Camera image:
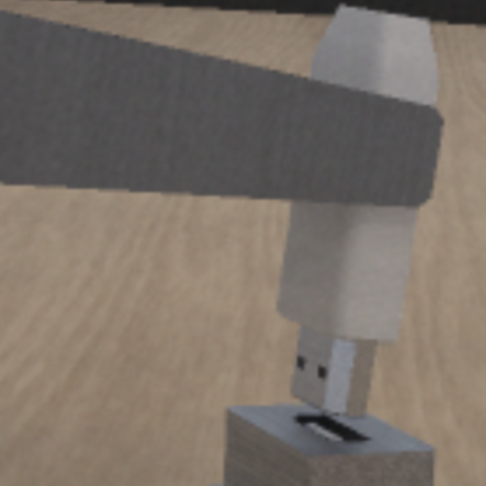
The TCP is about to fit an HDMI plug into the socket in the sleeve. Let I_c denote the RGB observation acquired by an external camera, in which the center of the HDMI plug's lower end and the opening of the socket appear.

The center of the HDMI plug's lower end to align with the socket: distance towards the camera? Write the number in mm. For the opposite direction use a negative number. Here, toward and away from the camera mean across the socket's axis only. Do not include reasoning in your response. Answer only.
4

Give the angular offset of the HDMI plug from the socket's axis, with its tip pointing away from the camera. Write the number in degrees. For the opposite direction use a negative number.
-3

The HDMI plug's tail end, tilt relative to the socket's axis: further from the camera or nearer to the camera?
further

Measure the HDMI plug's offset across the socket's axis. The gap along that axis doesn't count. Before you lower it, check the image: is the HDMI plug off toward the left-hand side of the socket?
Yes

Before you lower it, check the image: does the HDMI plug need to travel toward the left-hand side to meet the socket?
No

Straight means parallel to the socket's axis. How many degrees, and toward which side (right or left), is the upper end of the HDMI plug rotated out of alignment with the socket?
6° to the right

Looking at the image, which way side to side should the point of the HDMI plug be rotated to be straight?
Right

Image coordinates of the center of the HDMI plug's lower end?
[323, 405]

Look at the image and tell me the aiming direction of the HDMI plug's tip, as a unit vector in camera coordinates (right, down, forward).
[-0.16, 0.94, 0.31]

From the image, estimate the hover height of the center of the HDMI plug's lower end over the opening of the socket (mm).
2

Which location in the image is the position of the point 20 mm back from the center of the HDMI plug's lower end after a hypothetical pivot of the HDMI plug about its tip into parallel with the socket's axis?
[331, 234]

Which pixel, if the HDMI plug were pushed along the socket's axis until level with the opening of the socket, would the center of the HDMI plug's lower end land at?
[322, 420]

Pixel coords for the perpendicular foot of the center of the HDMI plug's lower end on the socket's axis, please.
[329, 412]
